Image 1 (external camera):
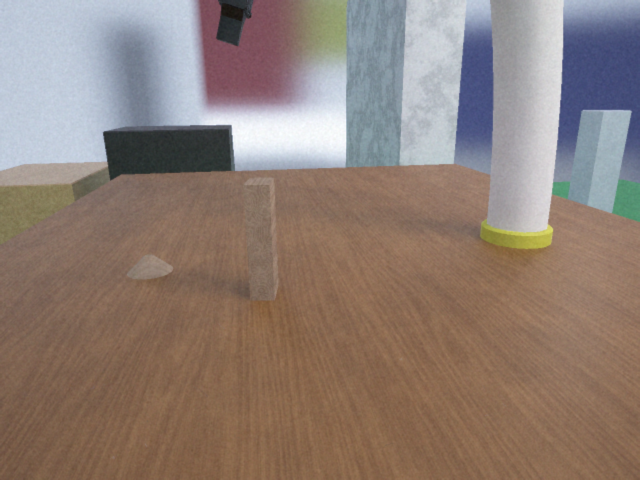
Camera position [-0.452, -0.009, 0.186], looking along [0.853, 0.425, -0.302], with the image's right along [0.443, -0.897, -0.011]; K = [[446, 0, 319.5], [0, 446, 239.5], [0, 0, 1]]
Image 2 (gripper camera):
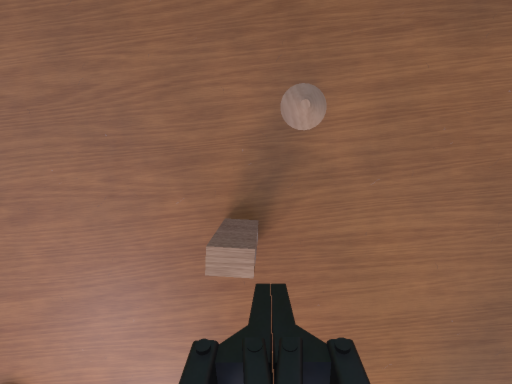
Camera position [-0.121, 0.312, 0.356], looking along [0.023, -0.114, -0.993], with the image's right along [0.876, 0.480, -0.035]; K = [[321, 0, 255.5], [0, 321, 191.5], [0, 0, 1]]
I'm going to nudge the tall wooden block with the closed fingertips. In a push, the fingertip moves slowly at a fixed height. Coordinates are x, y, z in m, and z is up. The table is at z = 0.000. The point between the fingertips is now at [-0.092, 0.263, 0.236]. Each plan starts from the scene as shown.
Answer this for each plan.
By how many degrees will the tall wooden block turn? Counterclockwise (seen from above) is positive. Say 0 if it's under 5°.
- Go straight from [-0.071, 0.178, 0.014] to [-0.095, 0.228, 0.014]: 22
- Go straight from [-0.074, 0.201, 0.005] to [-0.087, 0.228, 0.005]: 23
